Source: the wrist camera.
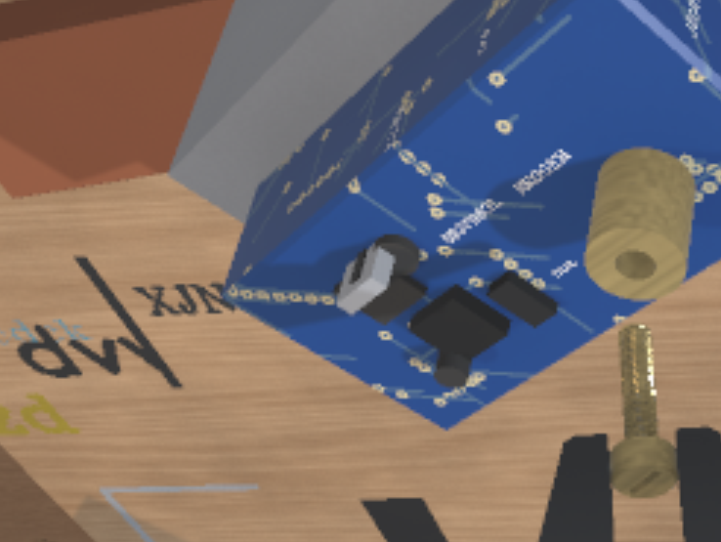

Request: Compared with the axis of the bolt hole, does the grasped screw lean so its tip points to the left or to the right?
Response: left
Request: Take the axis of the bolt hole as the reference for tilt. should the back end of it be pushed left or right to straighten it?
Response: left
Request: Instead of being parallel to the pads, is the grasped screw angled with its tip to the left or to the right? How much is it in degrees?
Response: right, 0.2 deg
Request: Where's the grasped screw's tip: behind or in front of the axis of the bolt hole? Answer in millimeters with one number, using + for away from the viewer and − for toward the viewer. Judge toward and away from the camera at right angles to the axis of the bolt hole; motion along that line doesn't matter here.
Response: 3.8
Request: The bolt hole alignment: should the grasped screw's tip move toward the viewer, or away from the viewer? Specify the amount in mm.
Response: toward, 3.8 mm
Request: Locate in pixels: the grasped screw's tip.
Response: (634, 332)
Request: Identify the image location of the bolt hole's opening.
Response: (635, 265)
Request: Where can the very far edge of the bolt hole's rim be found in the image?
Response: (633, 279)
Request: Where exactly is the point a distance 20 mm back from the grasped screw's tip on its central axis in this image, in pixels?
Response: (644, 473)
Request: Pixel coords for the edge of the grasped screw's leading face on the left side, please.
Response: (618, 332)
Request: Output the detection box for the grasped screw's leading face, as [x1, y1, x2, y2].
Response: [618, 322, 651, 343]
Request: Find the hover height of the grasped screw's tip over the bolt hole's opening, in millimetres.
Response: 7.1 mm
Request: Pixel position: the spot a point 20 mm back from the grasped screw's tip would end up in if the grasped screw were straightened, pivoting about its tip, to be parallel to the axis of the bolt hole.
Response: (616, 470)
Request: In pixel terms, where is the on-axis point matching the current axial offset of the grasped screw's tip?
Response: (629, 310)
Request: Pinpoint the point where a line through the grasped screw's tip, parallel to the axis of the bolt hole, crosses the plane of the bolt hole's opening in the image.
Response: (640, 288)
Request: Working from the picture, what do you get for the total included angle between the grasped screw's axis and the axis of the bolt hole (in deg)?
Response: 9.2 deg
